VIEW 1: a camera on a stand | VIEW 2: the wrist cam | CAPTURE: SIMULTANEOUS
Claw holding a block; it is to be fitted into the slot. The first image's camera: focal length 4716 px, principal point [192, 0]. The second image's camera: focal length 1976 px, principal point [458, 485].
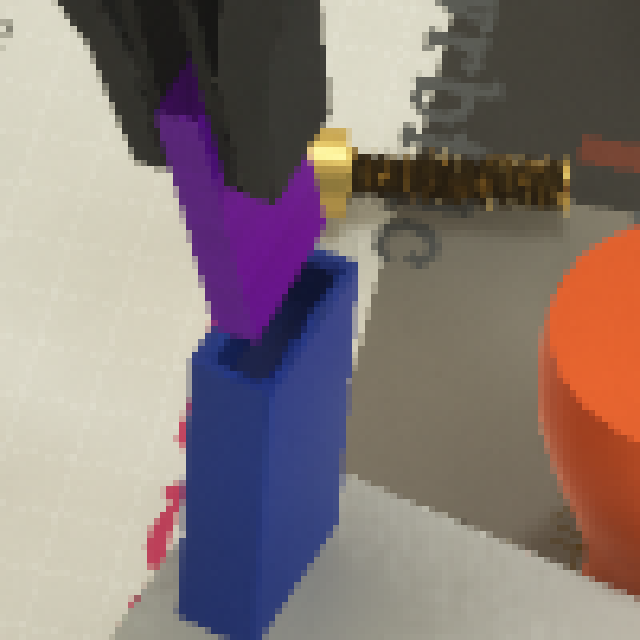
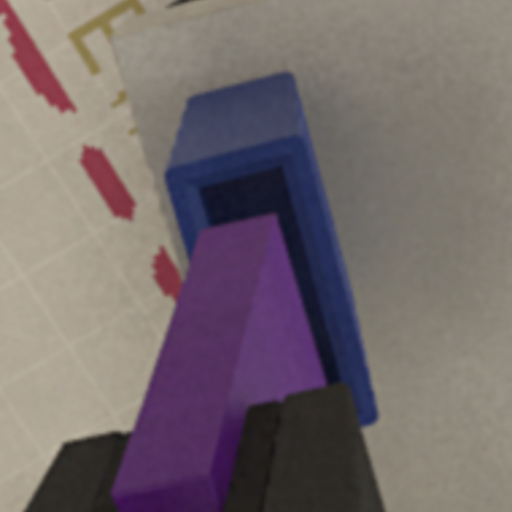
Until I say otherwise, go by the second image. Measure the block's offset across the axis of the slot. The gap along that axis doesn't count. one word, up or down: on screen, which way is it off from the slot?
down
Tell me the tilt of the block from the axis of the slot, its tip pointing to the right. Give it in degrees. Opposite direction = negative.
+6
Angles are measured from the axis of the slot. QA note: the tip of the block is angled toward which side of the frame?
Right
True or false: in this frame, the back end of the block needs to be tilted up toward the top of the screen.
True
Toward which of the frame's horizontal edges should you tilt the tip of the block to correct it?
Toward the bottom edge
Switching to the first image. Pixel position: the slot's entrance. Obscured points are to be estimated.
[275, 312]
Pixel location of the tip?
[271, 277]
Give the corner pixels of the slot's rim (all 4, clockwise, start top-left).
[287, 248], [337, 269], [263, 376], [212, 355]
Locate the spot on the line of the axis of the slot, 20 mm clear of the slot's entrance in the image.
[284, 192]
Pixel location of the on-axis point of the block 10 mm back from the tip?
[257, 223]
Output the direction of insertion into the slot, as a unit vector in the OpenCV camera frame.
[-0.03, 0.71, 0.70]
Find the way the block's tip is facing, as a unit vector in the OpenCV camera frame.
[0.17, 0.65, 0.74]
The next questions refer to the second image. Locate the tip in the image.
[273, 333]
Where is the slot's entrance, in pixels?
[274, 299]
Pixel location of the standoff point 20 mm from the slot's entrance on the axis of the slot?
[276, 363]
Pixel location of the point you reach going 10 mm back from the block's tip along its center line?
[259, 393]
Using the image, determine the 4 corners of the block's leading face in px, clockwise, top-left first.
[201, 229], [275, 212], [341, 432], [270, 446]
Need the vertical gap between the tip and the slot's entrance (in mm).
7
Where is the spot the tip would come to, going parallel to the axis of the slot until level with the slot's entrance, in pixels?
[272, 313]
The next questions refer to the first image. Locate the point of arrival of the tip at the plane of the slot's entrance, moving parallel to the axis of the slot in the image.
[268, 316]
